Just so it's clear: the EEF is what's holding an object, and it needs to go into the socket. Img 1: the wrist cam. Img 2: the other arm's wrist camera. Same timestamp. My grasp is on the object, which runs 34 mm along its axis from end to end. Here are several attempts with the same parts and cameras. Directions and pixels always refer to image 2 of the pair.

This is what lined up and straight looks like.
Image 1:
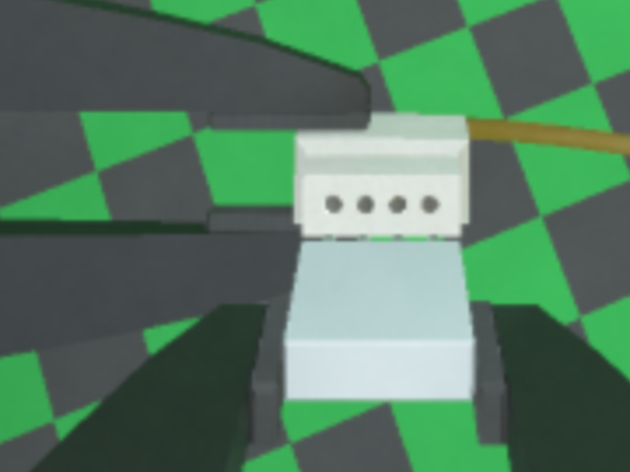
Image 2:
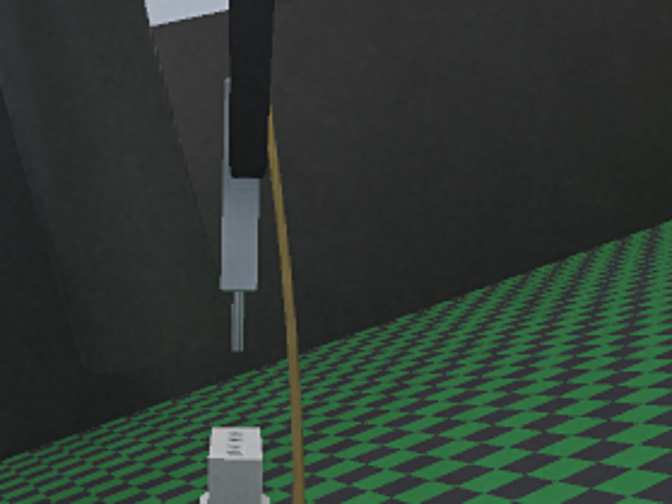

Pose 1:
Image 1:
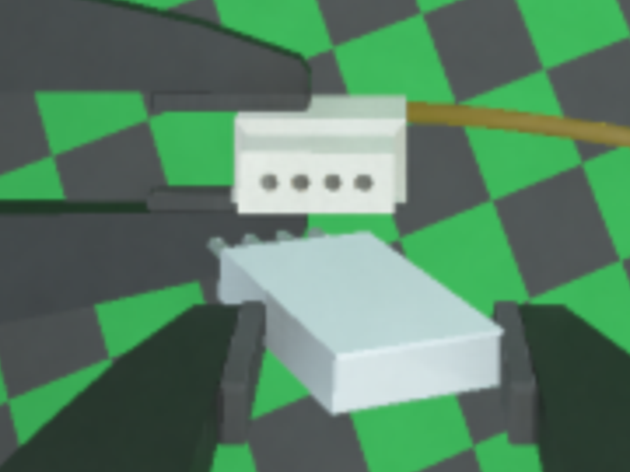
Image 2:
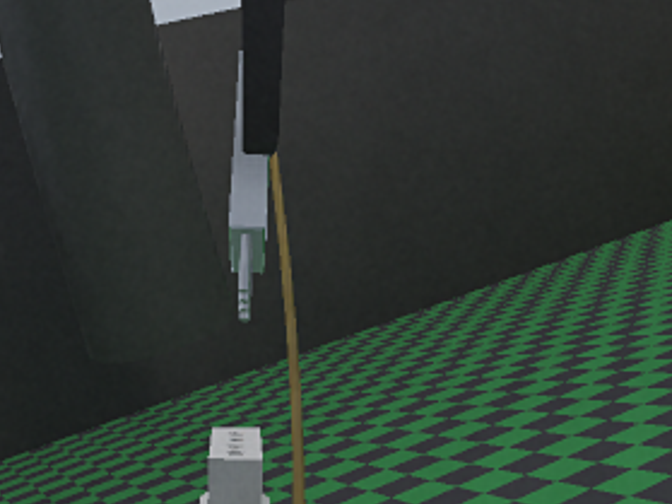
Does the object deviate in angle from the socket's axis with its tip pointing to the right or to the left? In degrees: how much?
2° left
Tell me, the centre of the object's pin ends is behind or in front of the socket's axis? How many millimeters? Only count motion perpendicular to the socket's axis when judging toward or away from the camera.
4.2 mm in front
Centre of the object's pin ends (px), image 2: [244, 306]

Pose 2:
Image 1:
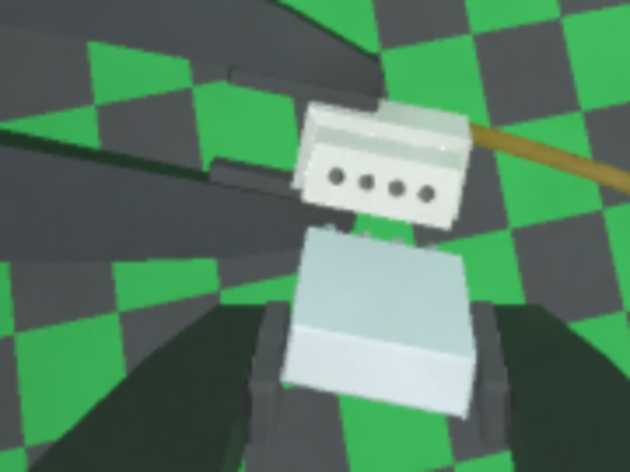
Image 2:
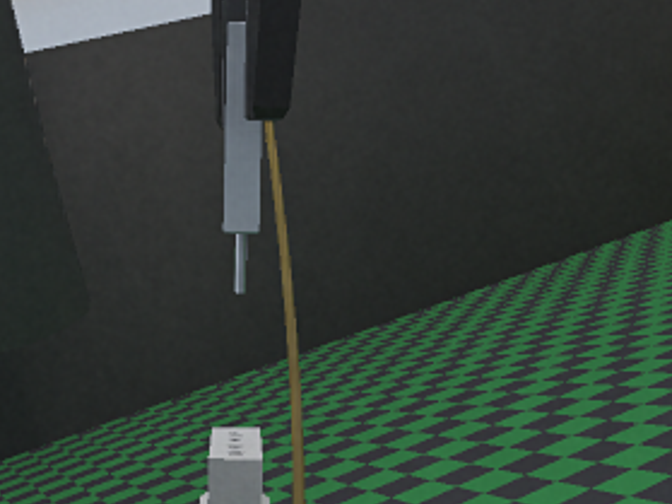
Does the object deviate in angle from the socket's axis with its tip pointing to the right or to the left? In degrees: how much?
0°
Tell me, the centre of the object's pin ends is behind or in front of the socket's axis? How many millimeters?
0.0 mm
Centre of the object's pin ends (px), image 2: [240, 288]

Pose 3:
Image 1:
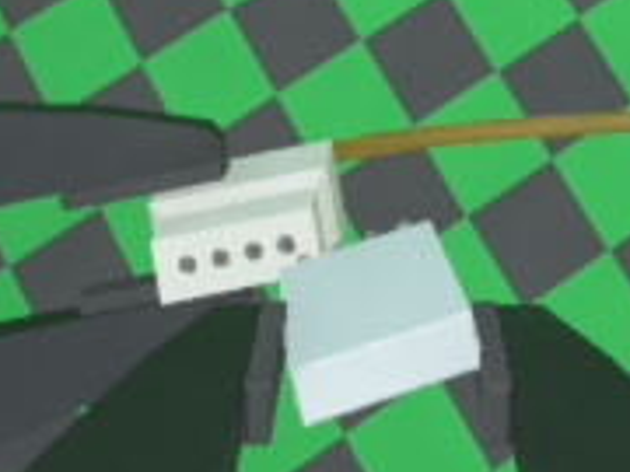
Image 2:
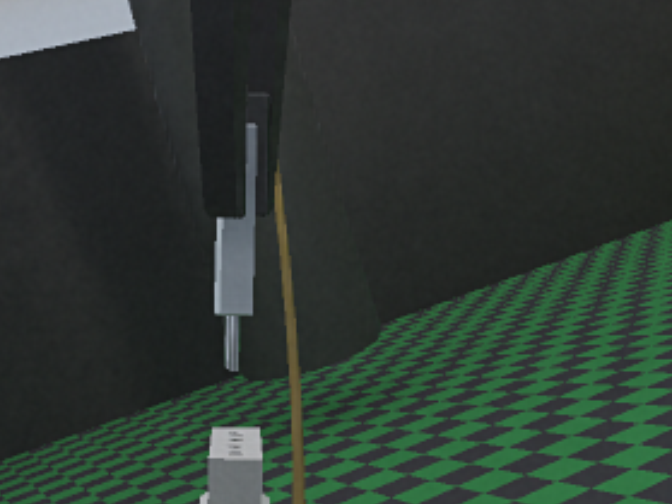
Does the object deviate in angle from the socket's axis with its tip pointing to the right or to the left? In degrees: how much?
0°
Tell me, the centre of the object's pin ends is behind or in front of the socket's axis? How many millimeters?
12.9 mm behind
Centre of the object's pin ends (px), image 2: [230, 368]

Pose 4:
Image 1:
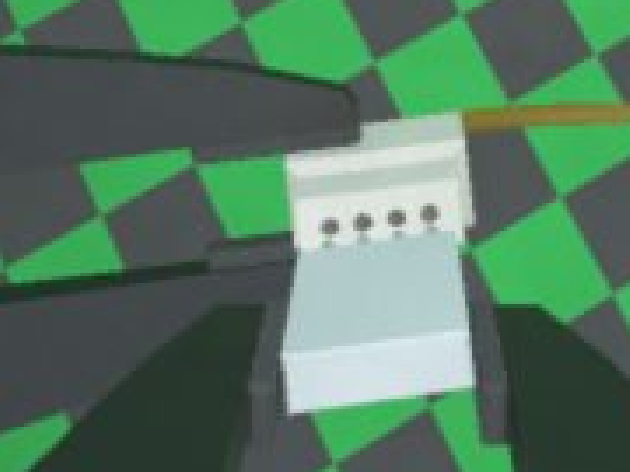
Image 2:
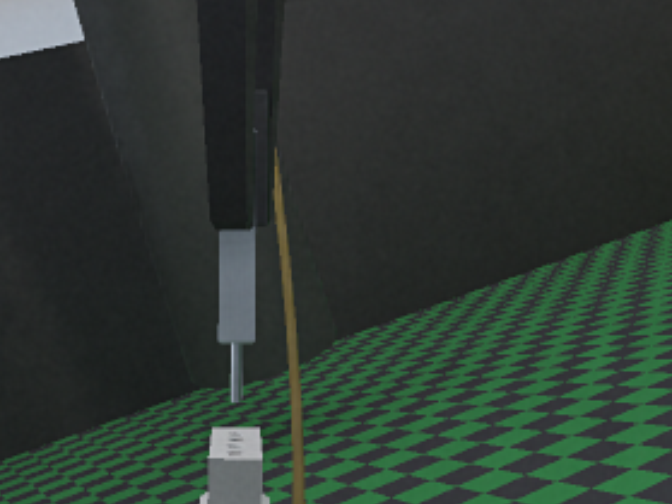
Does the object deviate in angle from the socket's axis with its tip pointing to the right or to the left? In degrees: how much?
0°
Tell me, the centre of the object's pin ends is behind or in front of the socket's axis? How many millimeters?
0.1 mm behind
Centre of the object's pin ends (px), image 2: [236, 393]
